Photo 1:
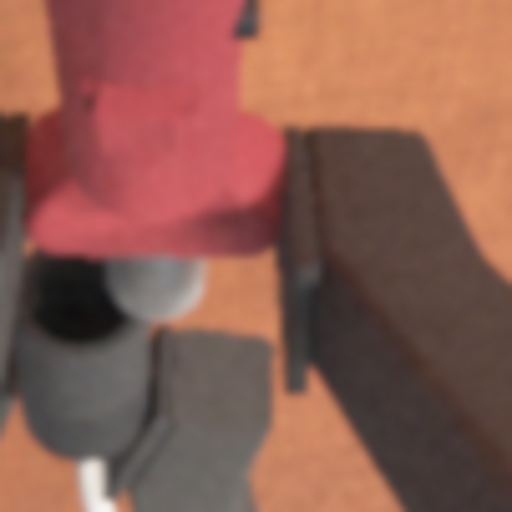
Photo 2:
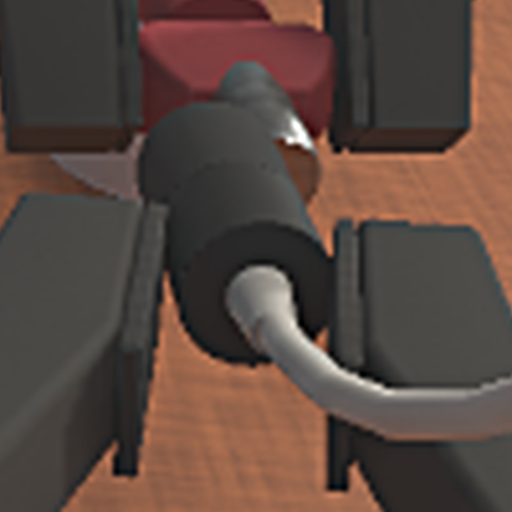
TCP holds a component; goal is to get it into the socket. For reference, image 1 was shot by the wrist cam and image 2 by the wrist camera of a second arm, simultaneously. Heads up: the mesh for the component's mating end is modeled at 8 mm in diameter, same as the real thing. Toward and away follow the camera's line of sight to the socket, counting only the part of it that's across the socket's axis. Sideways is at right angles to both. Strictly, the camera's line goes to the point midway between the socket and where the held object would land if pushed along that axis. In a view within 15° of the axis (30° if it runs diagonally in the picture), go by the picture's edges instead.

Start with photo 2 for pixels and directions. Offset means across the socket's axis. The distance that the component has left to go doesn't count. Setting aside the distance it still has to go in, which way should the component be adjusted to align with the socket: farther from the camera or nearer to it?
Nearer
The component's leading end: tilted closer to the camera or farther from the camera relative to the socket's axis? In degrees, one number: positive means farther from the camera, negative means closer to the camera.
5
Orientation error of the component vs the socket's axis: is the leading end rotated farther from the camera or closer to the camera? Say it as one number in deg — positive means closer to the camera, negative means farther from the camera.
-5
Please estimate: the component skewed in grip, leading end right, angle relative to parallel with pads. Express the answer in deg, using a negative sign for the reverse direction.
2
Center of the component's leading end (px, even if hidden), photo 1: (157, 276)
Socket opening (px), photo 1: (80, 294)
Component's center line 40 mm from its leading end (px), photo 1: (147, 51)
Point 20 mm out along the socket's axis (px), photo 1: (77, 178)
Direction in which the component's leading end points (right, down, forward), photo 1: [0.00, 0.35, 0.94]
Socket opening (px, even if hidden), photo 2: (206, 167)
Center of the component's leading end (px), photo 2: (276, 179)
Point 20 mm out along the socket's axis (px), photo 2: (172, 81)
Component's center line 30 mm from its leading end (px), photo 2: (209, 32)
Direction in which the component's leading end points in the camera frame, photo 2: [0.24, 0.55, -0.80]
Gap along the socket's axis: 1.0 mm
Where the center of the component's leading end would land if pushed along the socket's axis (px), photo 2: (279, 184)
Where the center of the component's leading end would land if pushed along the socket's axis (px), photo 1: (157, 281)
